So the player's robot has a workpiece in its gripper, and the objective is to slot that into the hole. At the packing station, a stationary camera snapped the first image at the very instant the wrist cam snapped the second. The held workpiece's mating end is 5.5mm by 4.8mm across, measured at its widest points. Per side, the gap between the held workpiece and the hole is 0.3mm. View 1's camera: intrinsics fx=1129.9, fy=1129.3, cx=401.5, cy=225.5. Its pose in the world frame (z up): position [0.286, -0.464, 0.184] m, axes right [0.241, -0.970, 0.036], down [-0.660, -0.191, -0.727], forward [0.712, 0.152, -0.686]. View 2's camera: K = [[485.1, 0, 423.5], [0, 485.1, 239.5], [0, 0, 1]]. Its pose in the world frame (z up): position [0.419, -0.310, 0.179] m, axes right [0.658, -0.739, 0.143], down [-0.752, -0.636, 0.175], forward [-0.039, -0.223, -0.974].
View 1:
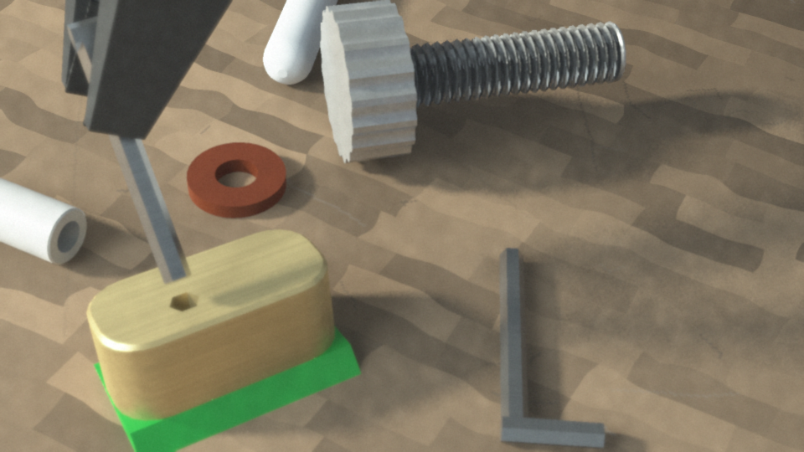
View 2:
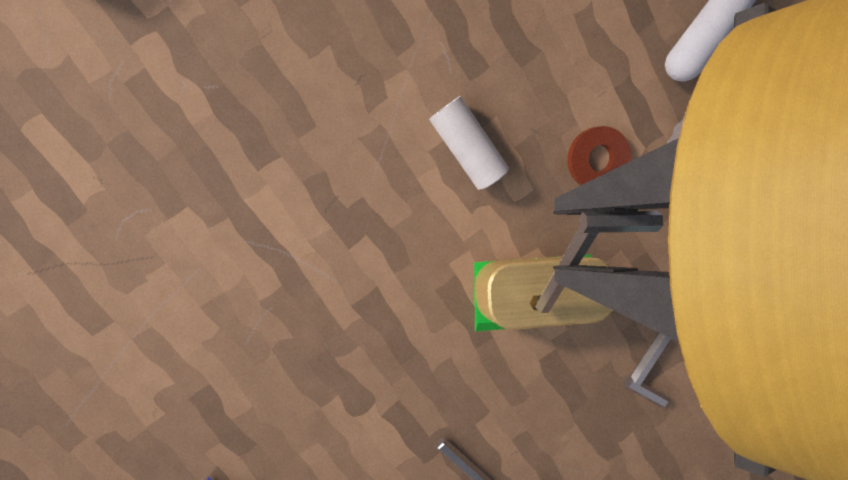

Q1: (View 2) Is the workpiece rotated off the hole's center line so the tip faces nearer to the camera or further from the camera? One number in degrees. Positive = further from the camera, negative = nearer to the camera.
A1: 16
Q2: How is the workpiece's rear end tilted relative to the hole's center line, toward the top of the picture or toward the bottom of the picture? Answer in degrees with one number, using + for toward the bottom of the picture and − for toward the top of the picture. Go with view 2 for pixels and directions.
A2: -30
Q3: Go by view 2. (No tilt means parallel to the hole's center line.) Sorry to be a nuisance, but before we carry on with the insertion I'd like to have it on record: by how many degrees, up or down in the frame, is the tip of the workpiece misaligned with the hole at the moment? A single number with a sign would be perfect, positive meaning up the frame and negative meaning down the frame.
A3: -30°
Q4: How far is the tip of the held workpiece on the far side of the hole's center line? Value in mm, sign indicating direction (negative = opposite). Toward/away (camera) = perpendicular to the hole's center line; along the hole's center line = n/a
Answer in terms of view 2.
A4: -0.1
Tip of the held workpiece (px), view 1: x=178, y=280
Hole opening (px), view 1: x=184, y=301
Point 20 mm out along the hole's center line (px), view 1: x=167, y=217
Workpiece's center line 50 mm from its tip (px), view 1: x=85, y=32
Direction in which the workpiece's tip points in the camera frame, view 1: [0.34, 0.94, 0.07]
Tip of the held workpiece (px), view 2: x=543, y=307
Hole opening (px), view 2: x=537, y=302
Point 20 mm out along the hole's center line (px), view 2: x=561, y=311
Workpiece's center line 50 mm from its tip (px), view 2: x=593, y=221
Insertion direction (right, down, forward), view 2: [-0.13, 0.00, 0.99]
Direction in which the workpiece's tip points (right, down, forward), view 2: [-0.06, 0.56, 0.83]
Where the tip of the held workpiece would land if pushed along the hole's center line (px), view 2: x=536, y=304
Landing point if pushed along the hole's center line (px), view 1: x=183, y=304
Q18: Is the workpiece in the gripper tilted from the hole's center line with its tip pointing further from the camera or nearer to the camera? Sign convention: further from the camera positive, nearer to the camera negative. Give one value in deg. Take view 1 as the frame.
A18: -33
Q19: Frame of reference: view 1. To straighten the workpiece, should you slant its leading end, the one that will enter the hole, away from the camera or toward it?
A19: away
